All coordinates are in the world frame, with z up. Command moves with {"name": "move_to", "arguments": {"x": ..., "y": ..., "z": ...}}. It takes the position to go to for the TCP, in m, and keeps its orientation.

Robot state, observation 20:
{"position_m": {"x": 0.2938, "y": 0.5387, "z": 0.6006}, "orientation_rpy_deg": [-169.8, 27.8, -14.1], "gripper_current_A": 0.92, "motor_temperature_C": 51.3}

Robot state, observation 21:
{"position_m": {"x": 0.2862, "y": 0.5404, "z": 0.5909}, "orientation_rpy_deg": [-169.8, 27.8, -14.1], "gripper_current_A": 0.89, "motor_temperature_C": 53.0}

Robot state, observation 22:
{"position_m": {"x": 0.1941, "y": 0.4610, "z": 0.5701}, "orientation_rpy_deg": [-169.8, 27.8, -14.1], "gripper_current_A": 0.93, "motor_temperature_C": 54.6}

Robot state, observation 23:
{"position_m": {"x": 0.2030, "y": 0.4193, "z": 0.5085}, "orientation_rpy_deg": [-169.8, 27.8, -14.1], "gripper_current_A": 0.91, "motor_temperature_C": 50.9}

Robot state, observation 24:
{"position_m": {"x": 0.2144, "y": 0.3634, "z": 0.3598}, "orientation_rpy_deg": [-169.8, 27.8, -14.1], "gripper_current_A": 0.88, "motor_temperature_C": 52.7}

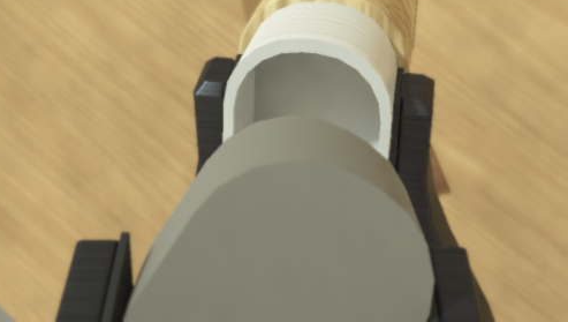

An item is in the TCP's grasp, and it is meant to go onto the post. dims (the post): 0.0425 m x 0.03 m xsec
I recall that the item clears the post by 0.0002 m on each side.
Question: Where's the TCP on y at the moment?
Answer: 0.3634
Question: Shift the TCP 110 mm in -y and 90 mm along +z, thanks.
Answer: {"name": "move_to", "arguments": {"x": 0.2144, "y": 0.2534, "z": 0.4498}}
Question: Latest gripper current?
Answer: 0.88 A
